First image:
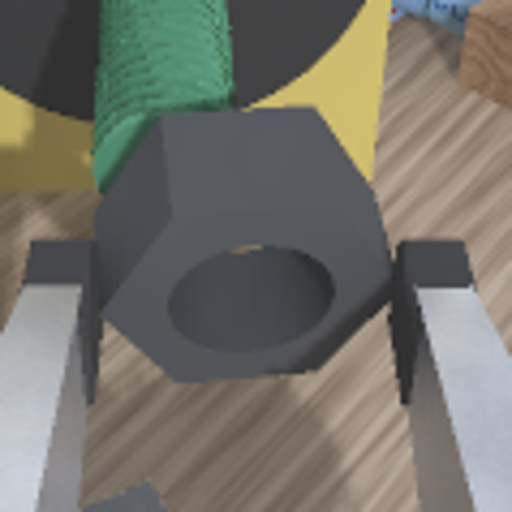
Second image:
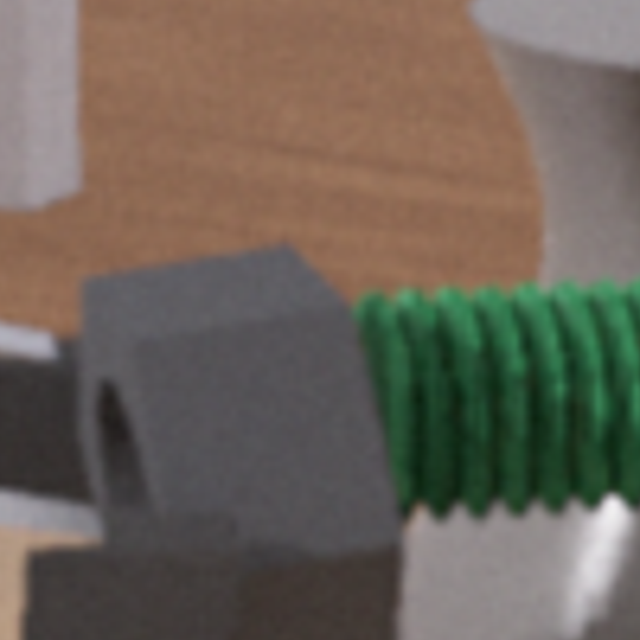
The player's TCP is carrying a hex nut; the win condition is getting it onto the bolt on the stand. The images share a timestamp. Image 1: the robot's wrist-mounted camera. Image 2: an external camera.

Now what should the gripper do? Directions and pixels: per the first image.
Tilt the hex nut's tail end 4° to the left and 7° nearer to the camera, pivoting on its leading end. Shift the hex nut 8.8 mm to the left and 2.0 mm nearer to the camera. Then push it straight on.
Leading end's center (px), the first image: (234, 201)
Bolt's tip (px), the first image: (166, 173)
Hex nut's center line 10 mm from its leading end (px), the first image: (244, 258)
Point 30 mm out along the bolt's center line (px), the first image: (168, 338)
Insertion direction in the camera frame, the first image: [-0.04, -0.69, 0.72]
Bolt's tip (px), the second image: (369, 408)
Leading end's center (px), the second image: (343, 466)
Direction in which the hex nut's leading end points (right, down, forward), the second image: [0.92, -0.18, 0.36]
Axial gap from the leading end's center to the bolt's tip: 3.8 mm
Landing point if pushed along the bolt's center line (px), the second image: (391, 463)
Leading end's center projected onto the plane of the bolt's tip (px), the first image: (233, 182)
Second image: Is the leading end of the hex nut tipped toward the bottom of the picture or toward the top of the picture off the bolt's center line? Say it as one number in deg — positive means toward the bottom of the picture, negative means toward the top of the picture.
-8
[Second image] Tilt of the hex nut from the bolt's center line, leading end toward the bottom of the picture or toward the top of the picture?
Up
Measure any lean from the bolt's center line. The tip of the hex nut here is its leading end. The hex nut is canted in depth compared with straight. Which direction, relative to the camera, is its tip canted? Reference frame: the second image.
Away from the camera
